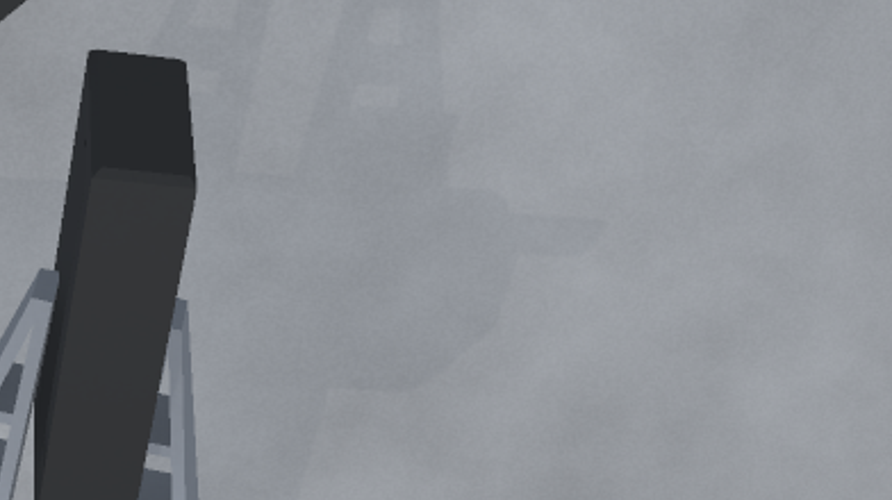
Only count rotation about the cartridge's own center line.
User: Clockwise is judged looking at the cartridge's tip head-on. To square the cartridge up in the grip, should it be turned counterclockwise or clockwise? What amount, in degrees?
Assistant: 9° clockwise
